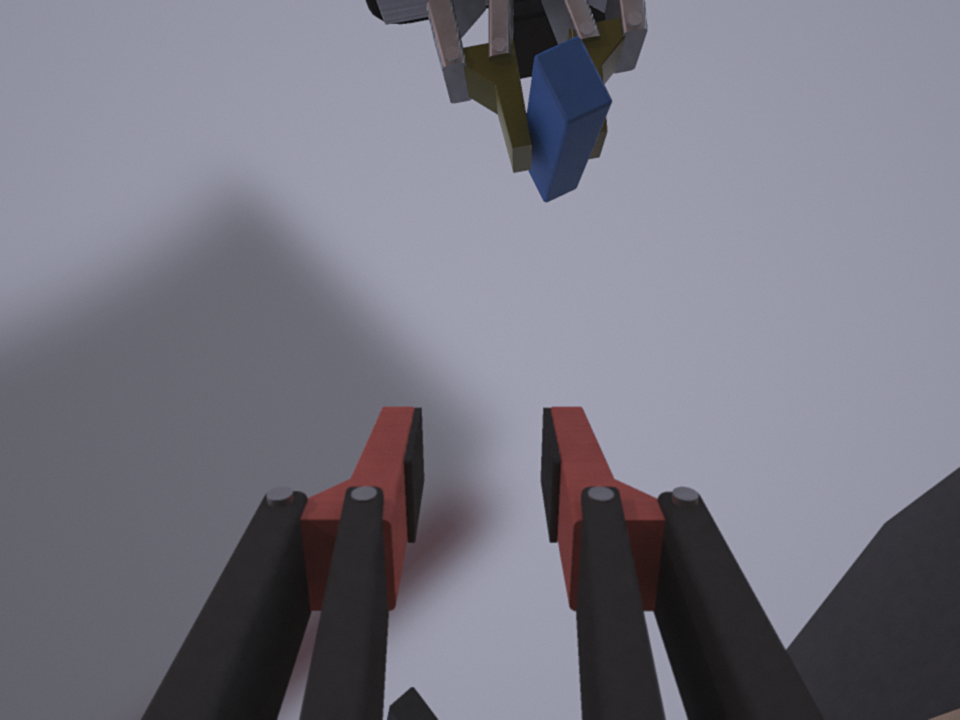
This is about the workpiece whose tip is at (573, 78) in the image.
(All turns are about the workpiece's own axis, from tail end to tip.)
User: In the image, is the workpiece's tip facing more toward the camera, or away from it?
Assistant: Toward
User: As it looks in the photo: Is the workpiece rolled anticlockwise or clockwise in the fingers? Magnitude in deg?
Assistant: Anticlockwise, 16 degrees
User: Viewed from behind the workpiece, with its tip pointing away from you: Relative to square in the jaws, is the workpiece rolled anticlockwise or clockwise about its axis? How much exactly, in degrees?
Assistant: Clockwise, 16 degrees
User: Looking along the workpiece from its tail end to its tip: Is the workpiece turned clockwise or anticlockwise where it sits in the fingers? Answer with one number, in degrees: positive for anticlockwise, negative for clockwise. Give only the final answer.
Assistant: -16
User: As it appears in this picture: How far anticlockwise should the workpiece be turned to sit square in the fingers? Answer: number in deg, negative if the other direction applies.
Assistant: -16
